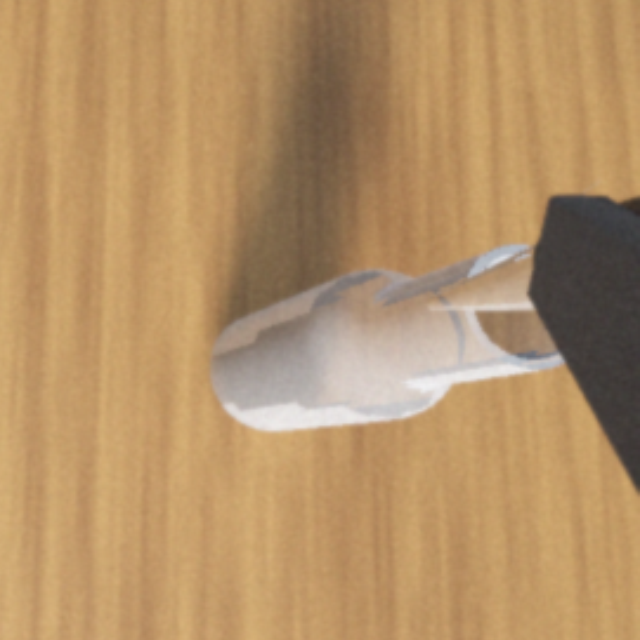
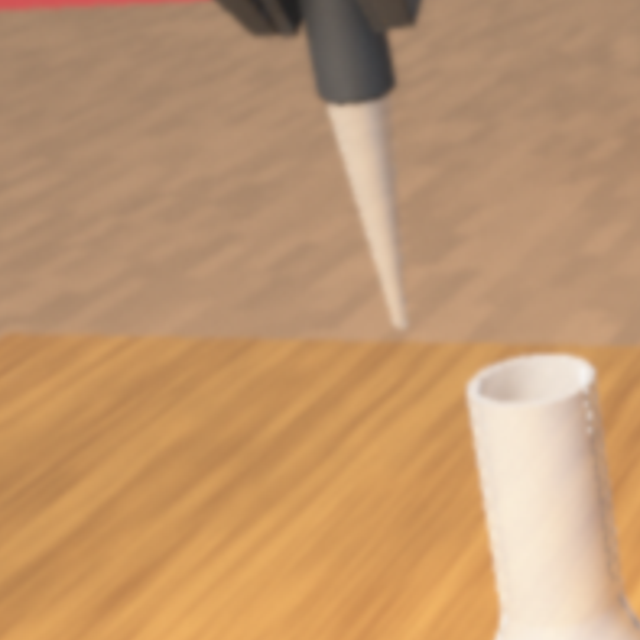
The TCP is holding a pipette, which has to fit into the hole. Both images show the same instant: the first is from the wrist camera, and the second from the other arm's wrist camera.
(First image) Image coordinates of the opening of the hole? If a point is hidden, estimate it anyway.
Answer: (526,306)

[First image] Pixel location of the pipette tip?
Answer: (432,303)

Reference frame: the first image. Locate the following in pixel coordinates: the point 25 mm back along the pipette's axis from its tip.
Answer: (524,281)

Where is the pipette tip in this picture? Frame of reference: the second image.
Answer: (401,325)

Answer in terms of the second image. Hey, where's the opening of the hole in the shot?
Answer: (530,380)

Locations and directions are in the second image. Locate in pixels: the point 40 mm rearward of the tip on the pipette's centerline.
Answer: (354,72)

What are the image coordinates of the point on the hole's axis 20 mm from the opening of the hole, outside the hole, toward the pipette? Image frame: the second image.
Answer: (513,257)

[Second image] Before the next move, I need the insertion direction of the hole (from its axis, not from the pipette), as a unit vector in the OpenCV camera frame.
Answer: [0.11, 0.93, 0.34]

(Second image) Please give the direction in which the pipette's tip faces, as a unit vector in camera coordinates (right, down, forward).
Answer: [0.12, 0.92, 0.37]

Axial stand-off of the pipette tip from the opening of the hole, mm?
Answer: 10 mm

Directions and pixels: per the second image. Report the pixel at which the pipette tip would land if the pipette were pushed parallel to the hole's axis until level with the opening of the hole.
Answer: (411,383)

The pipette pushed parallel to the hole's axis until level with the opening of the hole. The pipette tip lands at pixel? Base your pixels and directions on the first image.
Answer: (403,312)

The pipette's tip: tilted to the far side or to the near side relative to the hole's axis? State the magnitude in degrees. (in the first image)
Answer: far side, 1°

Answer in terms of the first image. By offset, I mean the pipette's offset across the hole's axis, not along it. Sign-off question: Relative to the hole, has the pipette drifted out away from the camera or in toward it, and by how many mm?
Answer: In toward the camera, 19 mm

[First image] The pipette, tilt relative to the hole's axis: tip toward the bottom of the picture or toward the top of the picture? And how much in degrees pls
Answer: up, 1°
